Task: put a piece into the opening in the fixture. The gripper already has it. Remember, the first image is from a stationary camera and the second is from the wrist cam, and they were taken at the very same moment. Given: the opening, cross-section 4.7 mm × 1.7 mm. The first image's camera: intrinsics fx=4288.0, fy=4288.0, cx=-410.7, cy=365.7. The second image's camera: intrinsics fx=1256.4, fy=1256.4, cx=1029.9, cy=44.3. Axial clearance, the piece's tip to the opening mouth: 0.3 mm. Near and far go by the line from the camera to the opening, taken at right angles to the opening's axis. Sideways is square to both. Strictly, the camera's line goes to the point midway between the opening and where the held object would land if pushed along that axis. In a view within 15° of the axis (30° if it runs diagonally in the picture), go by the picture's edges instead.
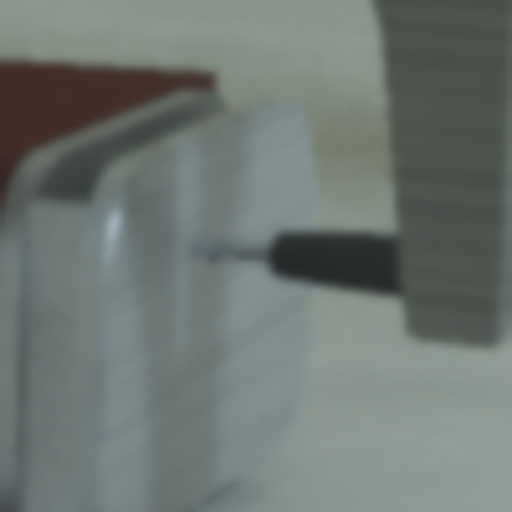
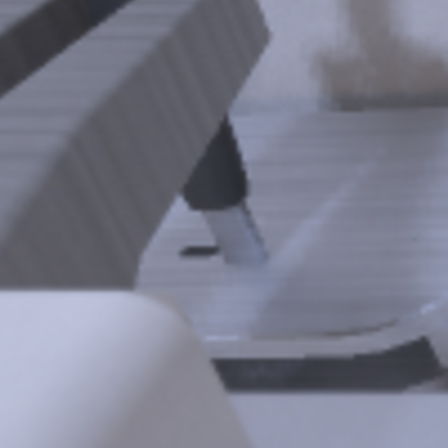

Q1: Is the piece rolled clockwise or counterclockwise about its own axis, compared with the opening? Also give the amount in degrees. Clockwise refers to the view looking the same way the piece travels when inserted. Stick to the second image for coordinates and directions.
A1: Unclear from this view: probably between 30.0° clockwise and 11.0° counterclockwise. A closer look or another angle would help.

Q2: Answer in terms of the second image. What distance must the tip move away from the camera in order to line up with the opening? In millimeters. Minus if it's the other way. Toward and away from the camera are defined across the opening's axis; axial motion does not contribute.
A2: +6

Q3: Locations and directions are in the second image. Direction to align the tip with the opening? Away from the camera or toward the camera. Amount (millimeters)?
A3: away, 6 mm

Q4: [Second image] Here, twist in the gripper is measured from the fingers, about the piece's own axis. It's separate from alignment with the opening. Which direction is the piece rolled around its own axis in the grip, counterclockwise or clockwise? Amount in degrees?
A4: Hard to tell from this view: somewhere between 9.0° clockwise and 33.0° counterclockwise. I'd look again from closer, or from another side.

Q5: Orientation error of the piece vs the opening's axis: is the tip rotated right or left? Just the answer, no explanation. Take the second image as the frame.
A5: left

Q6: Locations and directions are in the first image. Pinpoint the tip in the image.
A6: (197, 245)

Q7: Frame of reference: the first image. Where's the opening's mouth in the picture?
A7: (214, 254)

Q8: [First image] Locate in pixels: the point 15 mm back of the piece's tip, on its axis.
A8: (341, 259)

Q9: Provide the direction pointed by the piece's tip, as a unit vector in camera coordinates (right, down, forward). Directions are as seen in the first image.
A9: [-0.86, -0.11, 0.49]

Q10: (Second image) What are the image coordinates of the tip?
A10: (247, 260)

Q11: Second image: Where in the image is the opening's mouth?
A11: (200, 251)

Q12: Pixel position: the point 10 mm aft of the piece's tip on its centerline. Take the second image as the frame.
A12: (214, 186)

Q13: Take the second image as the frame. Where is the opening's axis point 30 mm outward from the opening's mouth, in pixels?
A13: (58, 10)

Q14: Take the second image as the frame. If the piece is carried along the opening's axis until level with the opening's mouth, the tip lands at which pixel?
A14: (249, 263)

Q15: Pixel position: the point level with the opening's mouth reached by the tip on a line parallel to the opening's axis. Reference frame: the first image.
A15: (194, 244)
